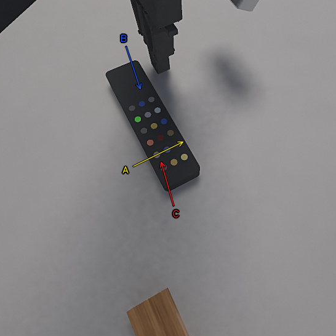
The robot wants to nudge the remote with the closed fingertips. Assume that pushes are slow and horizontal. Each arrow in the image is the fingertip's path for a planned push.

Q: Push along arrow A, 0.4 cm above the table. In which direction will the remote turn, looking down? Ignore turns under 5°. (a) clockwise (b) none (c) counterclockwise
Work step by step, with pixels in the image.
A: The push goes from (133, 166) to (182, 141).
In the image, it goes mostly right.
The center of mass is at (150, 121).
The push's line passes below the center of mass.
Pushing right, below the center of mass, turns it counterclockwise.
Answer: c
